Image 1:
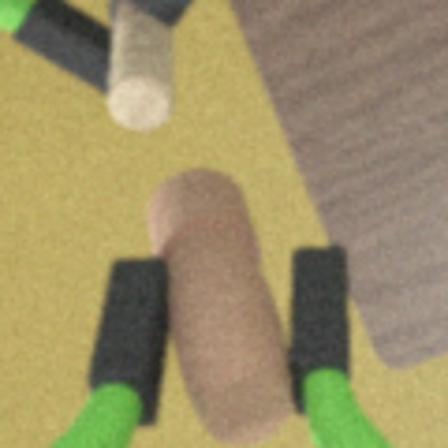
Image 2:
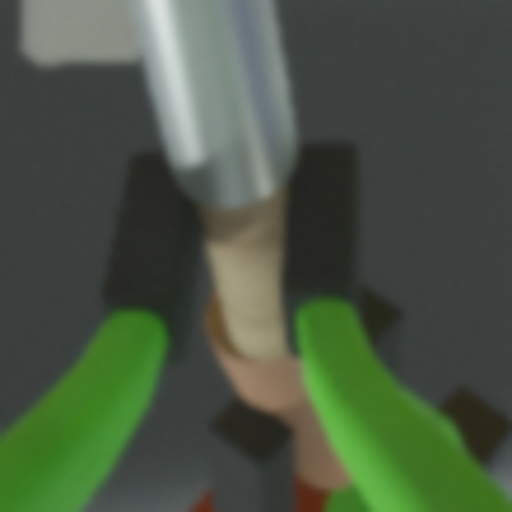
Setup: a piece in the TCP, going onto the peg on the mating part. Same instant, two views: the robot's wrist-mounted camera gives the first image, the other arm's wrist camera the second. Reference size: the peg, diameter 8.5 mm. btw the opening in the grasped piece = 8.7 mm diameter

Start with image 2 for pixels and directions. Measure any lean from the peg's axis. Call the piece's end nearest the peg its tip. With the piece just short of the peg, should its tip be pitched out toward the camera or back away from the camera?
Back away from the camera
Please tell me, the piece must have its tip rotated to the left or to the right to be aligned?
To the right.
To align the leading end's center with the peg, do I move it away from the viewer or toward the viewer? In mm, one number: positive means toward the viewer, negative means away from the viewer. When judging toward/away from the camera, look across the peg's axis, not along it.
11
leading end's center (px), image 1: (196, 209)
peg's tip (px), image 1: (141, 105)
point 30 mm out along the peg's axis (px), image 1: (135, 243)
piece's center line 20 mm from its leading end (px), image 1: (219, 299)
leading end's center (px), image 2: (259, 308)
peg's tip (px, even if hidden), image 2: (272, 327)
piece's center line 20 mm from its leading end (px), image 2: (300, 388)
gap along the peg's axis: 12 mm
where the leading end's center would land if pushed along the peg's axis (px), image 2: (245, 244)
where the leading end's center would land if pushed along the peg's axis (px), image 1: (194, 156)
